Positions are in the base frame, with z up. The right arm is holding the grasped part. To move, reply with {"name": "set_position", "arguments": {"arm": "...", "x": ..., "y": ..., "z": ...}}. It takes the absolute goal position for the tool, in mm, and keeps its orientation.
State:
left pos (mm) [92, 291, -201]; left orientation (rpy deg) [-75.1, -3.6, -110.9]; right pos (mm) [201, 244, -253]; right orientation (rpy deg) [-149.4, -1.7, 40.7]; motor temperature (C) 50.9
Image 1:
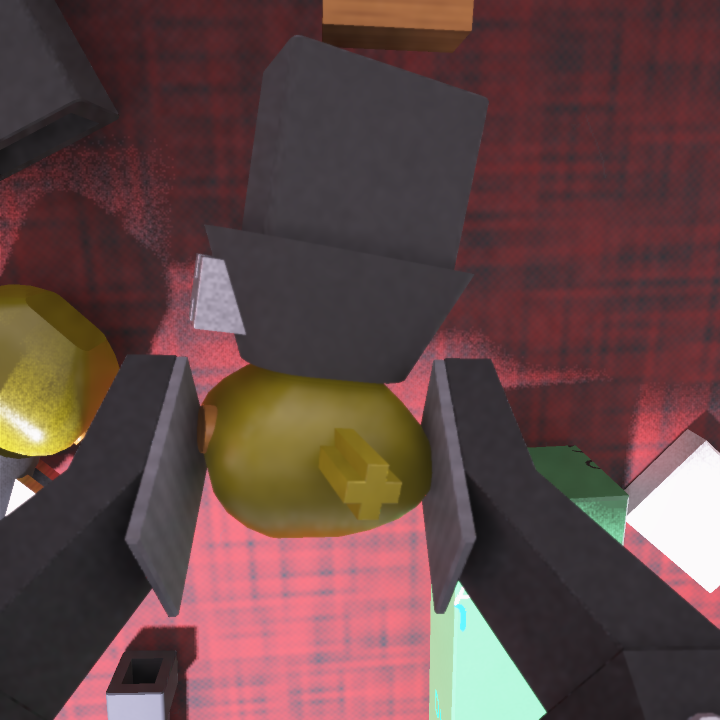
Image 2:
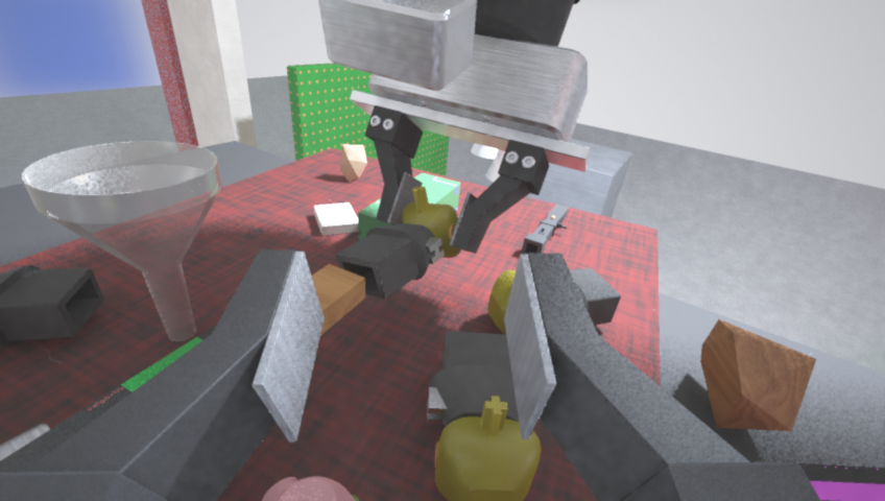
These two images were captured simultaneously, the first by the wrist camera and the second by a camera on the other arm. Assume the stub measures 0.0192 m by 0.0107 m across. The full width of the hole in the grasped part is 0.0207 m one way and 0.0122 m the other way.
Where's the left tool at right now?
[92, 291, -201]
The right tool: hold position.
{"name": "set_position", "arguments": {"arm": "right", "x": 201, "y": 244, "z": -253}}
